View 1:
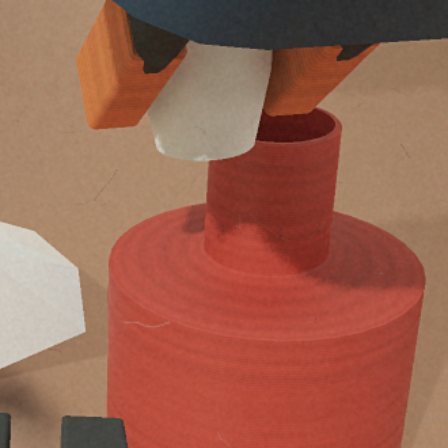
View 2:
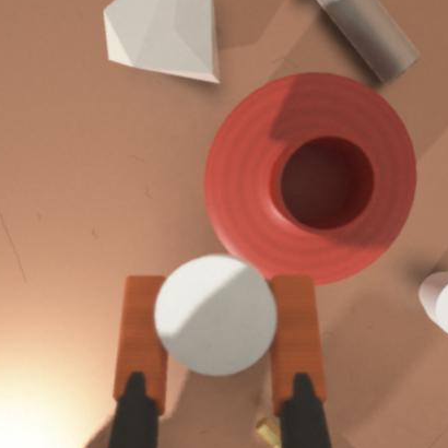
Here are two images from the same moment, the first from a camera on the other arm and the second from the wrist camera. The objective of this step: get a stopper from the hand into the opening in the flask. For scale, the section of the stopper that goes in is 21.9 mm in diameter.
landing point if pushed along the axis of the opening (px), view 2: (224, 286)
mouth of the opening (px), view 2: (327, 183)
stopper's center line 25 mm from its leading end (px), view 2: (215, 316)
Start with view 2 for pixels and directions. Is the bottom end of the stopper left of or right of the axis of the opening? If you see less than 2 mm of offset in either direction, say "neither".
left
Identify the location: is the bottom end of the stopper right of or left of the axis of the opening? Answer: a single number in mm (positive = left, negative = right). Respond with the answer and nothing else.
24
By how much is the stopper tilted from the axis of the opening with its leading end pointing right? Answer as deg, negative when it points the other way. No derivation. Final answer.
3
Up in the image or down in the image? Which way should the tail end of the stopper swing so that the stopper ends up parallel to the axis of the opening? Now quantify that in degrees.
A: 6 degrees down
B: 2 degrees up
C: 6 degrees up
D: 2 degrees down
D
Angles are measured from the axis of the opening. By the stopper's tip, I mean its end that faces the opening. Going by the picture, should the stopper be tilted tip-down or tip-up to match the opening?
tip-up
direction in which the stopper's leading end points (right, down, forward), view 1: [0.07, 0.88, 0.46]
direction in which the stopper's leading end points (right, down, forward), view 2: [0.12, -0.16, 0.98]
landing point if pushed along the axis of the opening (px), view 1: (202, 186)
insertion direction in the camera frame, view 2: [0.07, -0.20, 0.98]
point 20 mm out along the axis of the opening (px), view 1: (284, 18)
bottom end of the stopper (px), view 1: (205, 143)
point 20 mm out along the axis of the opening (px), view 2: (345, 184)
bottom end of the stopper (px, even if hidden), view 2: (224, 293)
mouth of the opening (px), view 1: (275, 121)
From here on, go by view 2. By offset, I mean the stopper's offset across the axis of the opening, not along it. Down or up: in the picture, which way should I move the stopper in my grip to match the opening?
up
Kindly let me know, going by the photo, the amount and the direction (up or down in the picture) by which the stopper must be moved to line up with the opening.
Up, 26 mm
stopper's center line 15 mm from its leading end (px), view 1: (203, 56)
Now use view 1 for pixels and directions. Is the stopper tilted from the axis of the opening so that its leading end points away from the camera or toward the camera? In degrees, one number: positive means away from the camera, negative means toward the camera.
-1
